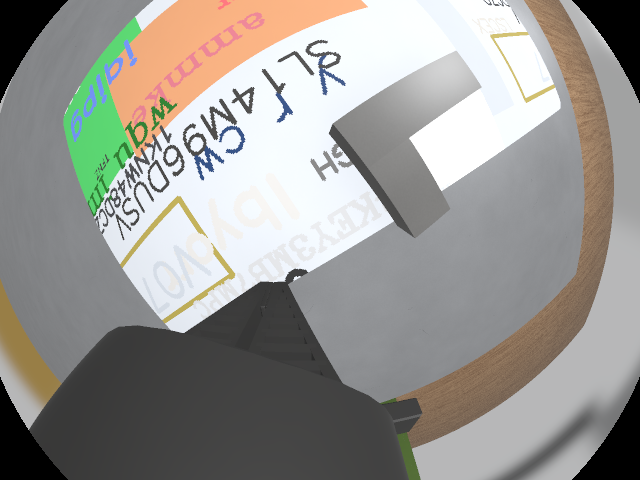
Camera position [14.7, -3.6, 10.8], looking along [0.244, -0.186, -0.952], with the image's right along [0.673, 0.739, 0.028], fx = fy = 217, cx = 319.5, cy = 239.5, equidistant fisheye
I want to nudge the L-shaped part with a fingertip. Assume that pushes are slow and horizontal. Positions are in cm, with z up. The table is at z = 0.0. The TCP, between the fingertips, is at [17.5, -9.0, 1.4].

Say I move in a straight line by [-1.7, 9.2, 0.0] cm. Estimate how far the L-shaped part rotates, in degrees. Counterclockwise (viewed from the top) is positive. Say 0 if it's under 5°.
0
